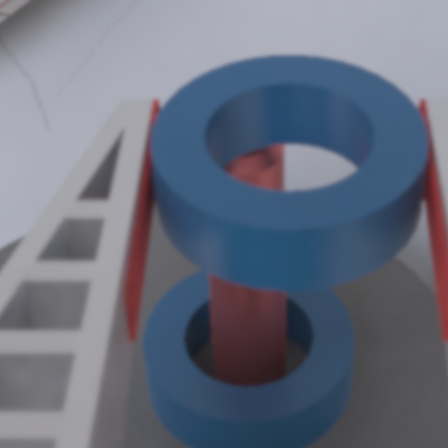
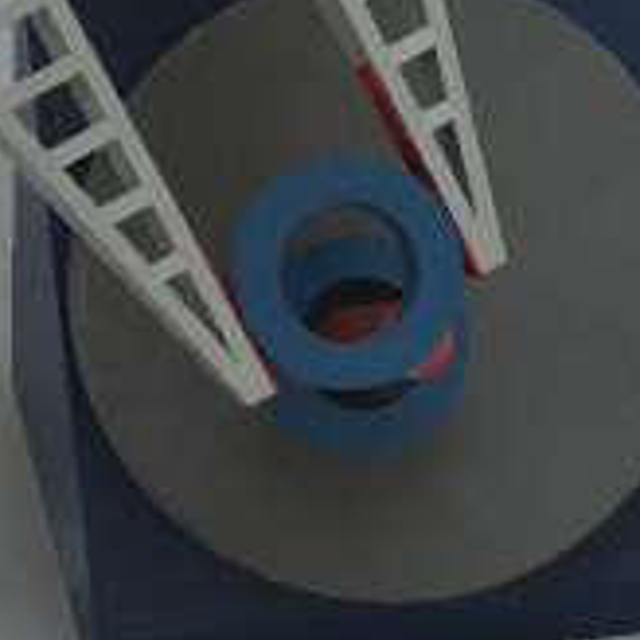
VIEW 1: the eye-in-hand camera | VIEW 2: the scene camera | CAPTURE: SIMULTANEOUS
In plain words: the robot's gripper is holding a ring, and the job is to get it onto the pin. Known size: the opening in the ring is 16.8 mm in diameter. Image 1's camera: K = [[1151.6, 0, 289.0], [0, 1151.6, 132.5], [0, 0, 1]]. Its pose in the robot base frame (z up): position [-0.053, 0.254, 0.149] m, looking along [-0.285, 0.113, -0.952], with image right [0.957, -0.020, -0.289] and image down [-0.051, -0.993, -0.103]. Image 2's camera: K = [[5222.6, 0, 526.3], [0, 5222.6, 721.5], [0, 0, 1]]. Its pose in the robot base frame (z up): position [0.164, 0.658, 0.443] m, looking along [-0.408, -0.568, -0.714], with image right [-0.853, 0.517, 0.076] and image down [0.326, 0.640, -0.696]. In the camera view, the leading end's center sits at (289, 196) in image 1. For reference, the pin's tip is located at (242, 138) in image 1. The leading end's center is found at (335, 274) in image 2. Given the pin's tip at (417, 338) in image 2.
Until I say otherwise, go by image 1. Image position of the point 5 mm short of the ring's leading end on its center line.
(289, 159)
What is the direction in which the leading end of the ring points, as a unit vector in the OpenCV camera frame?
[0.00, 0.78, 0.63]
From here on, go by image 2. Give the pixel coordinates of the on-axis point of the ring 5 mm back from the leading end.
(344, 273)
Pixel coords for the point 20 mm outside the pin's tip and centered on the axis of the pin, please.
(453, 334)
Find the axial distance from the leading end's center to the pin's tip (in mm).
1.7 mm
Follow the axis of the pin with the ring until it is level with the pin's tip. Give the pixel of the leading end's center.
(333, 274)
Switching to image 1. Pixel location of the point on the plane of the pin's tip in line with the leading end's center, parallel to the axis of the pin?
(289, 208)
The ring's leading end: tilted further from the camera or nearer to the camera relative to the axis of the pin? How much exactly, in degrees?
0 degrees
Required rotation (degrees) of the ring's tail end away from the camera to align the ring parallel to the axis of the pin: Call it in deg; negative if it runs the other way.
0
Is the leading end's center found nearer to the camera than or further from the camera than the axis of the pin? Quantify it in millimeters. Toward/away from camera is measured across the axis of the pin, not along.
nearer, 11.7 mm
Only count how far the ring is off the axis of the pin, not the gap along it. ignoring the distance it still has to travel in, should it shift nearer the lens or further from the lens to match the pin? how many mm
further from the lens, 11.7 mm
